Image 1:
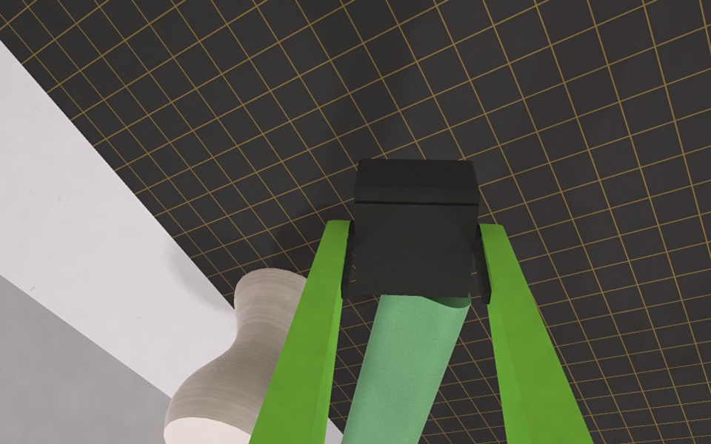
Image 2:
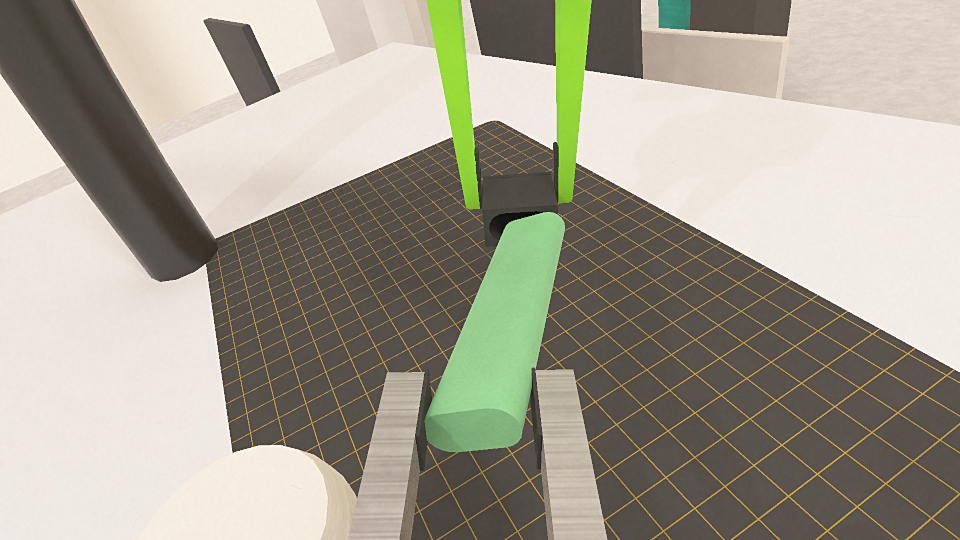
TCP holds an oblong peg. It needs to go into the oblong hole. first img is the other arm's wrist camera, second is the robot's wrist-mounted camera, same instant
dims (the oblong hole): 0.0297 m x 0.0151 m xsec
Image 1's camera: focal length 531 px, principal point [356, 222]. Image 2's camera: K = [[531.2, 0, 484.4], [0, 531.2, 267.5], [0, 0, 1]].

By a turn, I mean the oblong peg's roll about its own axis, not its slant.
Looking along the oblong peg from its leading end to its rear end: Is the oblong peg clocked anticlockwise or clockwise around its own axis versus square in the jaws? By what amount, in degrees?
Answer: 20° clockwise
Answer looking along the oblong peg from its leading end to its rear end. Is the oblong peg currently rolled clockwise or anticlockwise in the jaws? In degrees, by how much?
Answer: 20° clockwise
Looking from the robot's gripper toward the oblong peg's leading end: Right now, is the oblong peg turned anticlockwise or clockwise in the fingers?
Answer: anticlockwise
